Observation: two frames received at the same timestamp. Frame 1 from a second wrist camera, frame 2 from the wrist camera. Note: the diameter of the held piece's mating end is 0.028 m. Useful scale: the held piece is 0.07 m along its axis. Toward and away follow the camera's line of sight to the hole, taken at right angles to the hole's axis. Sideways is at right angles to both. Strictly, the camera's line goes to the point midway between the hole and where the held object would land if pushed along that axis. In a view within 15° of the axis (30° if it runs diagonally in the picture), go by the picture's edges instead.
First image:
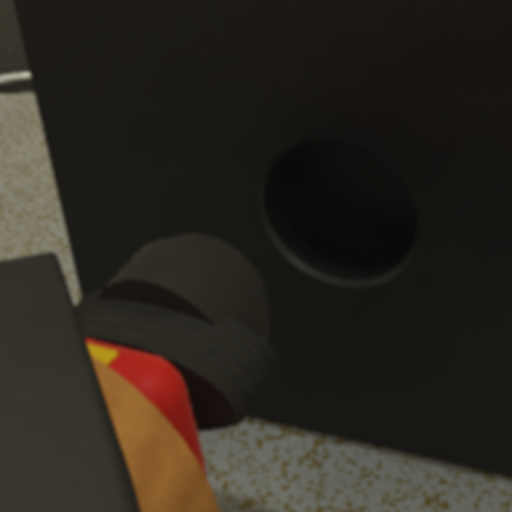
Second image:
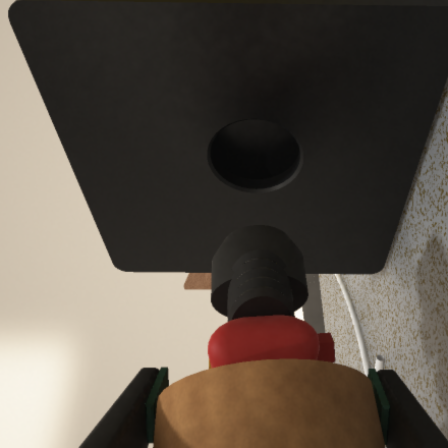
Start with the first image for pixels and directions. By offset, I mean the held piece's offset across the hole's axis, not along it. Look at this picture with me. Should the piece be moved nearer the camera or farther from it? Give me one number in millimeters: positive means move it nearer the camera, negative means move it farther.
+8.9 mm
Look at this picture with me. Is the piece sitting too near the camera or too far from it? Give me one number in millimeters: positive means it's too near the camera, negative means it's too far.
-8.9 mm
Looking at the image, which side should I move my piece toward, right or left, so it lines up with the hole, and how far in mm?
Right, 9.6 mm
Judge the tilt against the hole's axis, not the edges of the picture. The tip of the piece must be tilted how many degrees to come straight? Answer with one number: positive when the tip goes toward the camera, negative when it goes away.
-5°
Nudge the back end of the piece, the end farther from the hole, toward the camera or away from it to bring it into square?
Toward the camera
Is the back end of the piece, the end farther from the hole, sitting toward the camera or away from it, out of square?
Away from it
